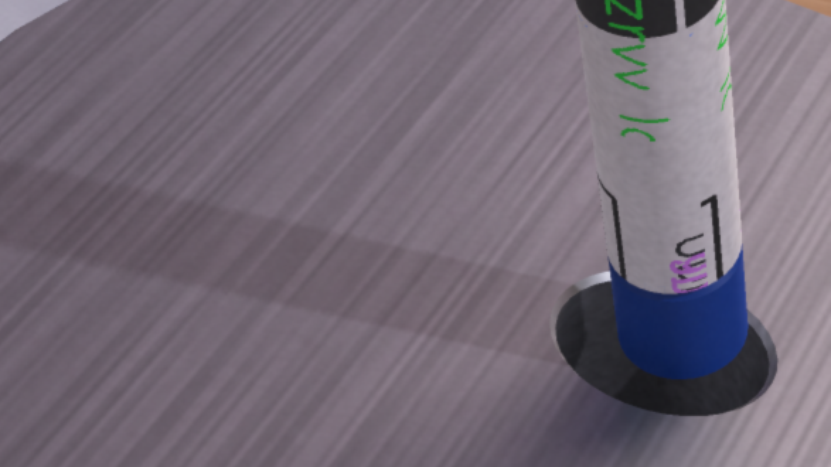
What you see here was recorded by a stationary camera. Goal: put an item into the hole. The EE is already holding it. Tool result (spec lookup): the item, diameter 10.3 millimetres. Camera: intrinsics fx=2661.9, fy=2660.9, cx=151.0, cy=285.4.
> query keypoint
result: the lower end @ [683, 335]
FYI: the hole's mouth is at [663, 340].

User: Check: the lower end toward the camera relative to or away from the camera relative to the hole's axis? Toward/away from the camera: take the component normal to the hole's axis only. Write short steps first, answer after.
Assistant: Lower end at [683, 335], hole at [663, 340]
Gap along the axis ≈ 1.6 mm
Pushed straight in, it lands at [678, 351]
Its miss has a component of 6.5 px toward the camera
Scale that way ≈ 7.5 px/mm
Offset = 6.5 / 7.5 = 0.9 mm
So: Toward
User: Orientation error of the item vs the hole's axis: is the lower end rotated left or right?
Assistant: Right
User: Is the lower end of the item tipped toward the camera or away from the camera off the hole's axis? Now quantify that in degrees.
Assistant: Away, 17°
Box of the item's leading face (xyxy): [631, 296, 735, 376]
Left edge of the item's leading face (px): [632, 329]
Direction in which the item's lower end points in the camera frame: [0.21, 0.63, 0.75]
